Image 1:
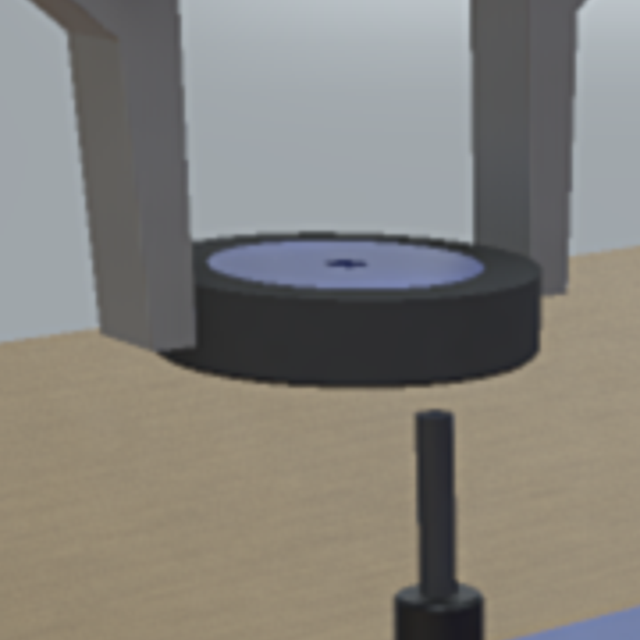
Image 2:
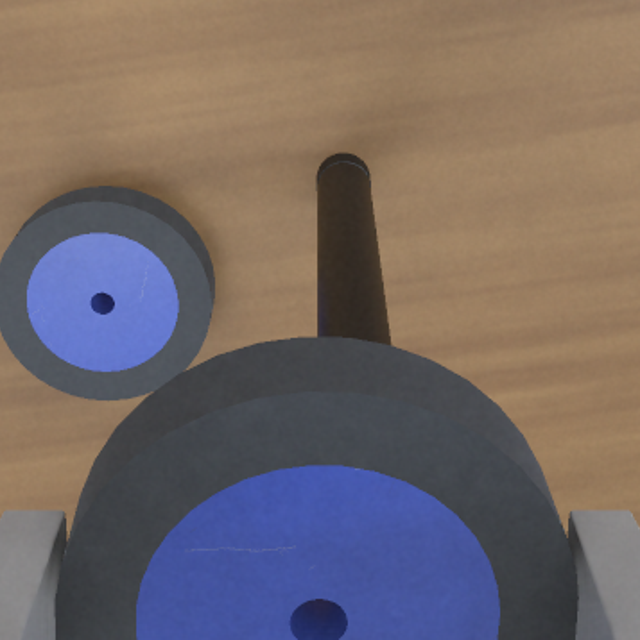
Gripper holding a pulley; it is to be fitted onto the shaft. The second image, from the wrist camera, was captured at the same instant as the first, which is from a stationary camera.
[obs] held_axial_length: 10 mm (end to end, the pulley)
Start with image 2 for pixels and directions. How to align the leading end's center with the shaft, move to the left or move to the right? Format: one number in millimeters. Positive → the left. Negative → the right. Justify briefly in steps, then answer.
Leading end at (315, 546), shaft at (370, 584)
Gap along the axis ≈ 6.5 mm
Pushed straight on, it lands at (315, 503)
Its miss has a component of 52.4 px to the left
Scale that way ≈ 10.16 px/mm
Offset = 52.4 / 10.16 = 5.2 mm
=> -5.2
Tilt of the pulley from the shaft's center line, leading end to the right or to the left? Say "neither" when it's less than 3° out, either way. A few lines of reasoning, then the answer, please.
Leading end at (315, 546)
10 mm back along its center line: (318, 625)
If it were straight, that would be at (314, 623)
The difference has a component of 3.8 px to the right
At about 11.99 px/mm, that's 3.8 / 11.99 = 0.3 mm
Its tail end leans asin(0.3 / 10) = 2° that way, so its leading end points to the left
=> neither
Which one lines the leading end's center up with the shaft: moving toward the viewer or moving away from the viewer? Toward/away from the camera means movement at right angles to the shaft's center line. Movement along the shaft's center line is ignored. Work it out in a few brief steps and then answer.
Image 2: leading end at (315, 546), shaft at (370, 584)
Image 1: leading end at (346, 349), shaft at (434, 413)
Let g be the gap along the axis, d the offset away from image 2's camera, and s the offset to the right in image 2
s ≈ -5.2 mm
In image 2 it looks -3.5 mm out along the axis: 0.62 g + 0.78 d + 0.03 s = -3.5
In image 1 it looks 7.4 mm out along the axis: 0.97 g - 0.18 d + 0.13 s = 7.4
Solving: g = 6.6 mm, d = -9.5 mm
=> Away
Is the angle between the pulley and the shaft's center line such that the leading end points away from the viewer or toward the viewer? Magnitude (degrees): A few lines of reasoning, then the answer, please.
If it were straight, the pulley would be seen about 37° from end-on
It's seen about 38° from end-on
Its tail end leans 38 - 37 = 1° away from the viewer, so its leading end points toward the viewer
=> 1° toward
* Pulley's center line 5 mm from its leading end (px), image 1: (346, 306)
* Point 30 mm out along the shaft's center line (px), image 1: (427, 146)
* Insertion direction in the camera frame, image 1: [-0.01, 0.96, 0.28]
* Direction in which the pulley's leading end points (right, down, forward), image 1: [-0.05, 0.96, 0.28]
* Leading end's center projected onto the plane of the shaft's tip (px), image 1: (347, 406)
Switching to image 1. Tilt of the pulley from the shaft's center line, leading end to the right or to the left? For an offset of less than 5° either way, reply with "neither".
neither
